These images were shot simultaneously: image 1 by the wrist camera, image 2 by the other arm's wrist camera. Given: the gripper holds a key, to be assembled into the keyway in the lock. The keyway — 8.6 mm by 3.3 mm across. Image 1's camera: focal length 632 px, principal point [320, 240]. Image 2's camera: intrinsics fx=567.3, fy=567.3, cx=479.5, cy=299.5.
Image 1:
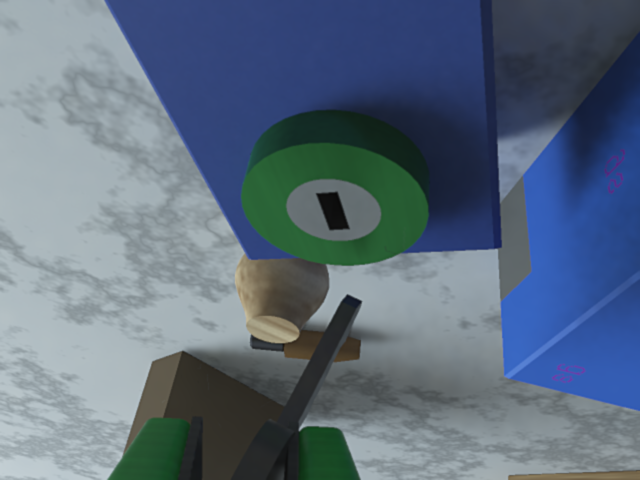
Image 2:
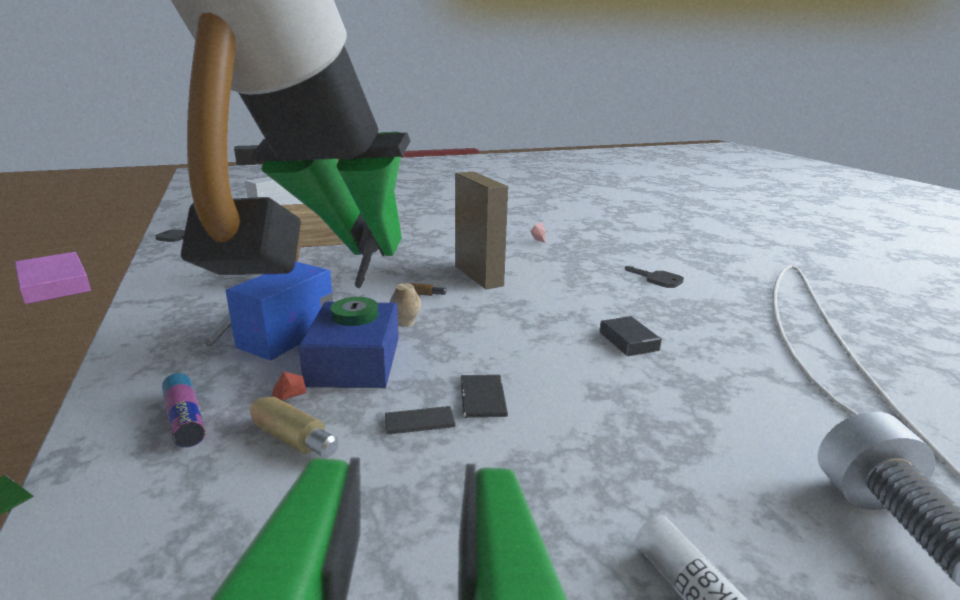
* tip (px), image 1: [354, 300]
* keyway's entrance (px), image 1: [333, 211]
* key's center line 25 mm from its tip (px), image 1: [281, 441]
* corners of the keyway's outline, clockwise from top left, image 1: [315, 192], [337, 191], [350, 229], [329, 230]
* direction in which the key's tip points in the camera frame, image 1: [0.44, -0.75, 0.48]
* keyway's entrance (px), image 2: [354, 305]
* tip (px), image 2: [358, 287]
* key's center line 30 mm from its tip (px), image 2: [371, 244]
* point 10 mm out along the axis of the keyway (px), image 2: [353, 290]
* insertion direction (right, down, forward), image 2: [-0.02, 0.91, 0.41]
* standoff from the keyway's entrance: 5 mm
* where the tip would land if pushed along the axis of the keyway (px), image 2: [358, 295]
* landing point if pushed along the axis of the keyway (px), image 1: [357, 273]
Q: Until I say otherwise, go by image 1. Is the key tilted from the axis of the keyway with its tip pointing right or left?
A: right
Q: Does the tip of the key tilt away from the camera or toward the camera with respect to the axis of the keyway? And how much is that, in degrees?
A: toward, 5 deg
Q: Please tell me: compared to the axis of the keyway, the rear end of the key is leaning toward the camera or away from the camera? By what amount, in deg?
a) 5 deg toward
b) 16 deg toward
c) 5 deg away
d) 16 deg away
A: c
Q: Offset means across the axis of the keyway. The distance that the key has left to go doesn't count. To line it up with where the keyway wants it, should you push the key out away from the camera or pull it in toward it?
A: Pull in
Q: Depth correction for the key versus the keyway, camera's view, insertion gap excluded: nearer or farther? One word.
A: nearer
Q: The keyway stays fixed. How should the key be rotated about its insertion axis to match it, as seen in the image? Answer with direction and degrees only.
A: counterclockwise 19 degrees
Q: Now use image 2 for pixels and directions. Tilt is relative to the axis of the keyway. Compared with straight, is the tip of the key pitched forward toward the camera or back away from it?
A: The tip is pitched back away from the camera.
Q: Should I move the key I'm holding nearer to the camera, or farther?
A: I should move it nearer.
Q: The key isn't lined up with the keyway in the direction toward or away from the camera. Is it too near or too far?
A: Too far
